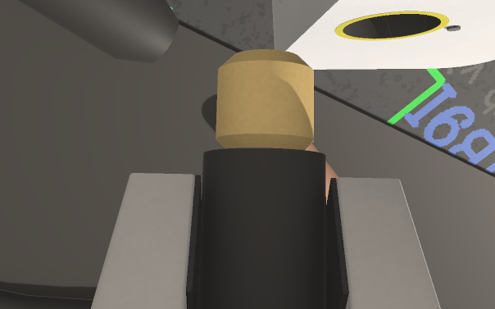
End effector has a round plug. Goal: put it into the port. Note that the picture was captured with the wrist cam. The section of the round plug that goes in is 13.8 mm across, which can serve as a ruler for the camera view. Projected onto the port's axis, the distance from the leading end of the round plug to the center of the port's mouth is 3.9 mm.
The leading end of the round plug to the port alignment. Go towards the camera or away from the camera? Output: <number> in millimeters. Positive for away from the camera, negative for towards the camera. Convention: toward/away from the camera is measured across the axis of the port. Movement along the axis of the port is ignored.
3
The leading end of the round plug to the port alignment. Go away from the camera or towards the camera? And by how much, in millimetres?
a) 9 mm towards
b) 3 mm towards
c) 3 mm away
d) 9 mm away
c
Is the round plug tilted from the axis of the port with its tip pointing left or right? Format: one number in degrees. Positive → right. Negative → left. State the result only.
4
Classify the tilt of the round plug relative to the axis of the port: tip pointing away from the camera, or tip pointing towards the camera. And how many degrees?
away, 2 degrees
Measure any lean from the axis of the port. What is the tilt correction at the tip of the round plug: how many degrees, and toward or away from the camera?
2° toward the camera
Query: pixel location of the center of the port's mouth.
x=391, y=26
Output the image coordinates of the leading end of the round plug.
x=266, y=57
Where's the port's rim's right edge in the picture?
x=440, y=23
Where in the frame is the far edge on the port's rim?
x=388, y=37
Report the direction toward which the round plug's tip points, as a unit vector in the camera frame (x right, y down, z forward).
[0.02, -0.97, 0.23]
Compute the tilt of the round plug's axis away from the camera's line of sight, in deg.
76 degrees
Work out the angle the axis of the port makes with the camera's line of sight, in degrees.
76 degrees
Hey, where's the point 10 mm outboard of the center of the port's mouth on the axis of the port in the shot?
x=397, y=94
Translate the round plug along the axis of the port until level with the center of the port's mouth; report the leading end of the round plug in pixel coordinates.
x=264, y=31
